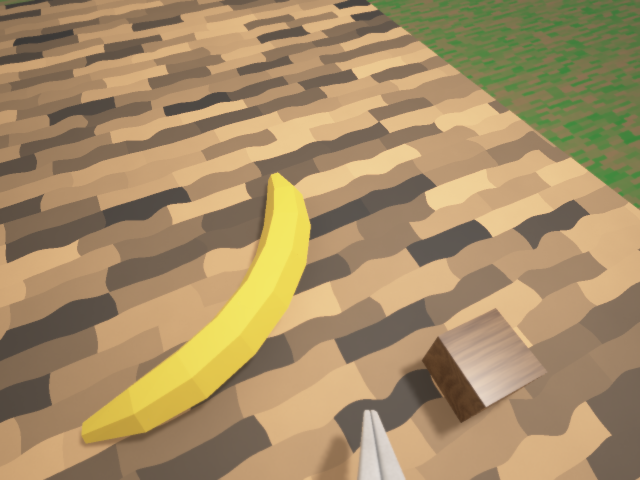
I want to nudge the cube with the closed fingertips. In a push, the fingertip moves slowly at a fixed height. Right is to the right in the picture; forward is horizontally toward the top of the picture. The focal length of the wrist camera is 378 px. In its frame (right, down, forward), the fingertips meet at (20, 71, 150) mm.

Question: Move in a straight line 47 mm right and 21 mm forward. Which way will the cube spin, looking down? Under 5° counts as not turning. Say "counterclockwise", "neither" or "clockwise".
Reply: neither

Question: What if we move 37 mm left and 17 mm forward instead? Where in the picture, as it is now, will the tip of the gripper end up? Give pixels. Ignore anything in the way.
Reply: (280, 373)

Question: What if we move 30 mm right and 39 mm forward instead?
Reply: (428, 325)

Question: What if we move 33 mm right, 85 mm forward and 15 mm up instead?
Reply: (425, 227)

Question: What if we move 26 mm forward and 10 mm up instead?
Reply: (366, 344)
